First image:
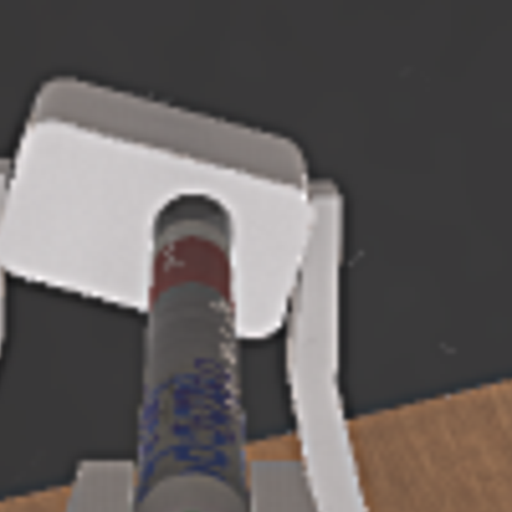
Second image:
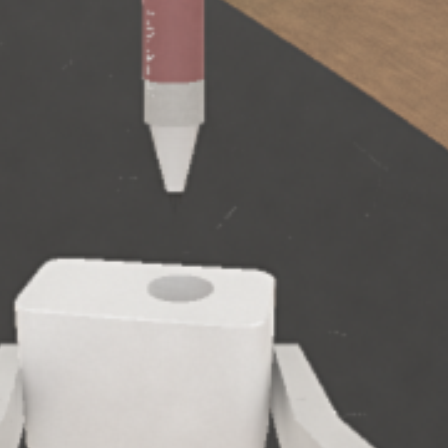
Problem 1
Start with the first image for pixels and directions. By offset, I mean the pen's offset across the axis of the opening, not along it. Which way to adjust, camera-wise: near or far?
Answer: Far.
